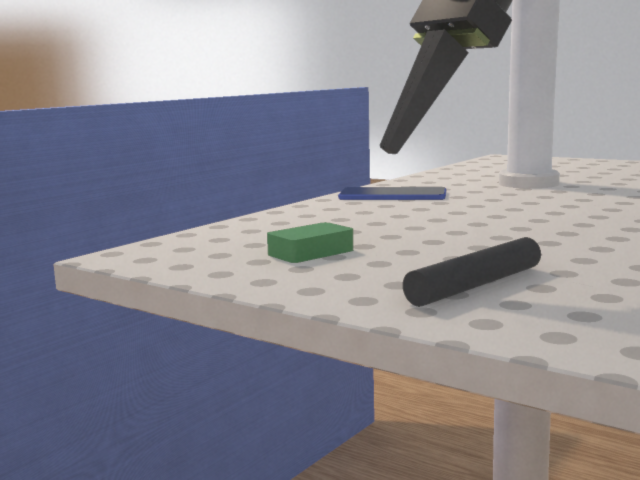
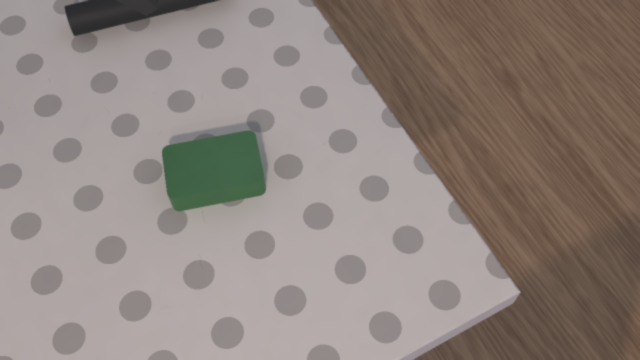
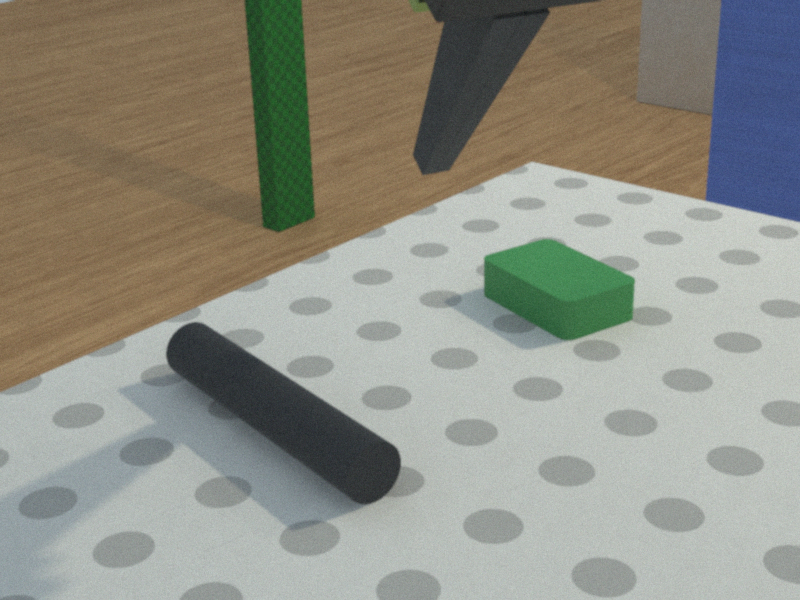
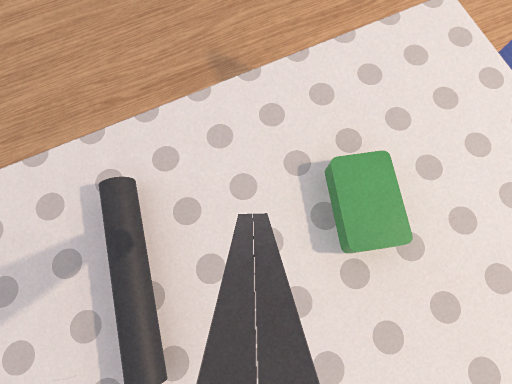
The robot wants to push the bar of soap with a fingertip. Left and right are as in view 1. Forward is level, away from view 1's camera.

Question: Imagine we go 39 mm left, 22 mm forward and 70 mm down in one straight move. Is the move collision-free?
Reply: Yes
